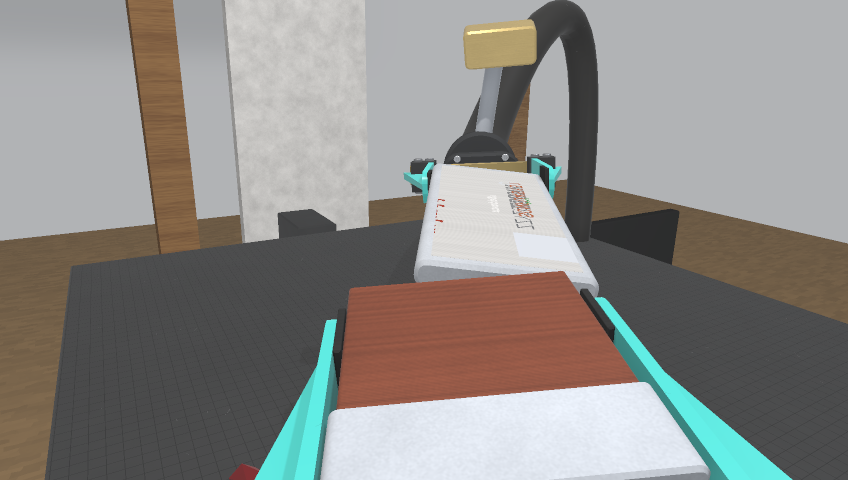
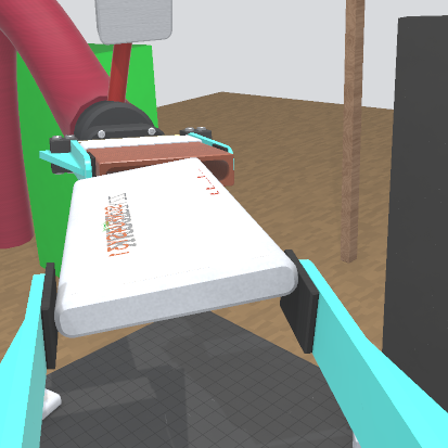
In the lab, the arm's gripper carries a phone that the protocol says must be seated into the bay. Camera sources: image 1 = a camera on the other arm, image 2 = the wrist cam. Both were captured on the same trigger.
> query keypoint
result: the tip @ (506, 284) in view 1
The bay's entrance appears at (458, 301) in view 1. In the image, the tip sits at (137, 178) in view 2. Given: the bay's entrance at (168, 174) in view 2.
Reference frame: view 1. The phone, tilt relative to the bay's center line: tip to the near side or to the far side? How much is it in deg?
near side, 5 deg

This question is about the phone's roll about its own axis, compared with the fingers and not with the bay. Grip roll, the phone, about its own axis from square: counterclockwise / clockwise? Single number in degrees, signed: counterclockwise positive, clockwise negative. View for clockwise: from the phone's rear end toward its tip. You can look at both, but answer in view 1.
9

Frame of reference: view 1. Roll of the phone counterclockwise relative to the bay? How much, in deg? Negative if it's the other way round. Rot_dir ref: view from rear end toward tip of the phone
9

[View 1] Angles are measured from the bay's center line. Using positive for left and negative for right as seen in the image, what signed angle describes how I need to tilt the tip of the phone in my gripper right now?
-6°

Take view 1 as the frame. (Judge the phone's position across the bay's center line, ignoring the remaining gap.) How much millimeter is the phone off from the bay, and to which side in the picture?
16.2 mm to the right

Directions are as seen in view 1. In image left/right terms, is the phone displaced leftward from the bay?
No
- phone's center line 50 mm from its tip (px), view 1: (496, 231)
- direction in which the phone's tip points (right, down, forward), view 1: [-0.06, 0.36, -0.93]
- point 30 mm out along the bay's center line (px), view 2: (185, 185)
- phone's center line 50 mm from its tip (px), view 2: (146, 206)
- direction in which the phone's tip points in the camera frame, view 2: [-0.05, -0.23, 0.97]
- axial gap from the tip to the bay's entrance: 7.5 mm
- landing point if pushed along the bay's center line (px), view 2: (134, 175)
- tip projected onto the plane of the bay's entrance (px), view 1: (511, 295)
